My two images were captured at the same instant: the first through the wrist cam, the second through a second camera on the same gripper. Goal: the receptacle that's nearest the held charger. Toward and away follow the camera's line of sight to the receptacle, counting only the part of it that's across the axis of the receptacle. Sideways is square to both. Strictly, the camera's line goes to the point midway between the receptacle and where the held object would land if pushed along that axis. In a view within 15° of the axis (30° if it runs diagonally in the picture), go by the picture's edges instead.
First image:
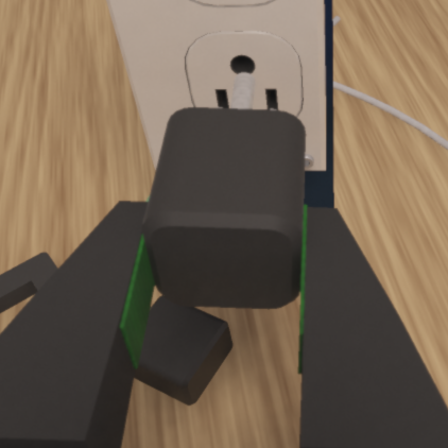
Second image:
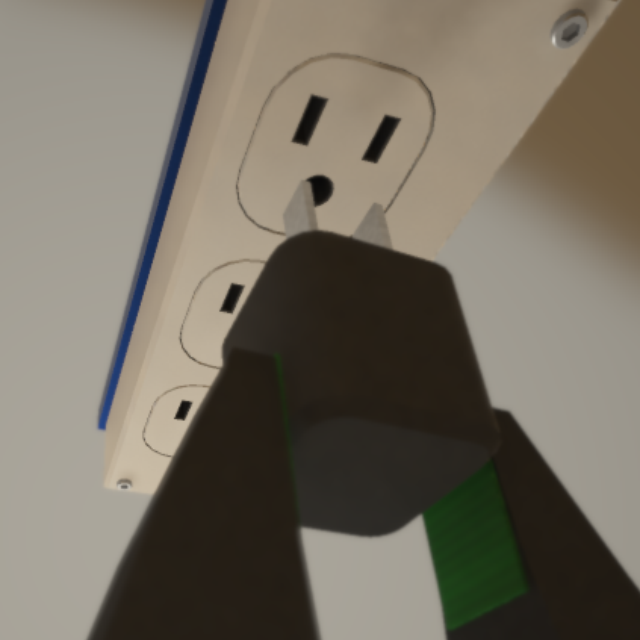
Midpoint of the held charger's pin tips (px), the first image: (246, 100)
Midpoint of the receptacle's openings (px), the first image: (245, 84)
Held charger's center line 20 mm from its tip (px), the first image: (238, 160)
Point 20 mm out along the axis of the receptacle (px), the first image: (238, 138)
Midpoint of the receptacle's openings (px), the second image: (331, 160)
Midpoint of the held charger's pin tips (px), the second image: (315, 235)
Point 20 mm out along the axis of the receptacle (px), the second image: (347, 239)
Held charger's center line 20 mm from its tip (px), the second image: (331, 323)
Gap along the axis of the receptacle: 12.7 mm
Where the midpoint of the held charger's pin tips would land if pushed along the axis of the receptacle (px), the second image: (307, 186)
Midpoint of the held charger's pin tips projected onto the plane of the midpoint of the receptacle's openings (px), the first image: (250, 67)
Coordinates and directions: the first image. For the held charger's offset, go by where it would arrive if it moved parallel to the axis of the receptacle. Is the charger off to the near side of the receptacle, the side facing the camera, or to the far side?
near
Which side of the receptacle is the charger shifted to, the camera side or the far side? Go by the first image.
The camera side, 5.6 mm.
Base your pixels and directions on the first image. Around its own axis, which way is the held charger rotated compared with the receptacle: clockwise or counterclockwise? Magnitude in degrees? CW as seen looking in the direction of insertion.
4° clockwise
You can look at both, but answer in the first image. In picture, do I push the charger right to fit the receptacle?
No
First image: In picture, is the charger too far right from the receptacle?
Yes
